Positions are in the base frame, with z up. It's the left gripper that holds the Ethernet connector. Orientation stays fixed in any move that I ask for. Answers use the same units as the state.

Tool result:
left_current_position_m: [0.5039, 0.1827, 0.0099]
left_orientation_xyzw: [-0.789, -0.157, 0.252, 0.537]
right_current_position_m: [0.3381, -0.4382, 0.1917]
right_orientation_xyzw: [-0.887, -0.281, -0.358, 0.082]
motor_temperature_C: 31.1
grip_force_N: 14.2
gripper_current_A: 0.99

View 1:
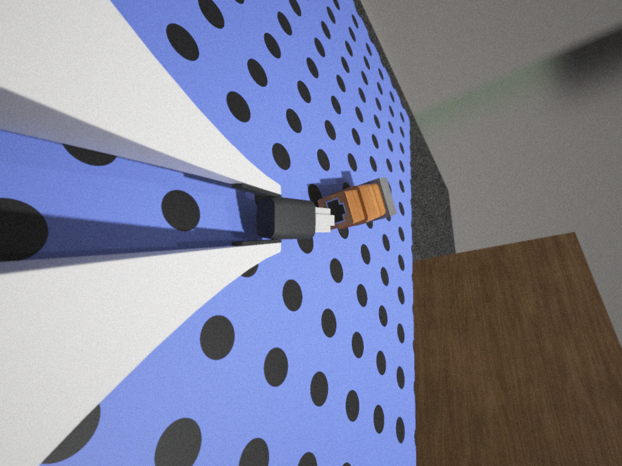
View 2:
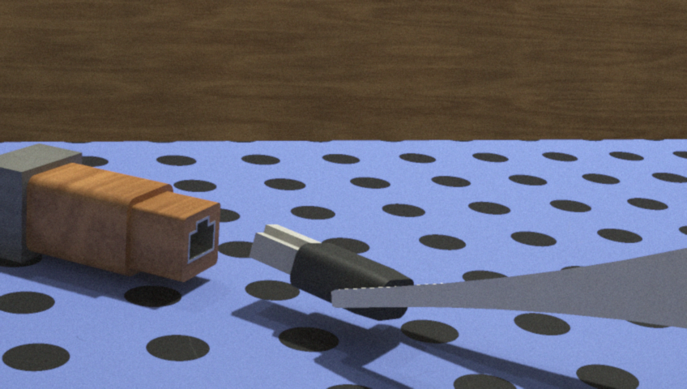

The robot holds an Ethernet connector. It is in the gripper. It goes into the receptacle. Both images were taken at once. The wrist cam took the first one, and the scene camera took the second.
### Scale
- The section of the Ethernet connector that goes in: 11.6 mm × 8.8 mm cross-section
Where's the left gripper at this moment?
[0.5039, 0.1827, 0.0099]
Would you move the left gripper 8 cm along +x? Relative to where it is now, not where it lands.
[0.0800, 0.0000, 0.0000]
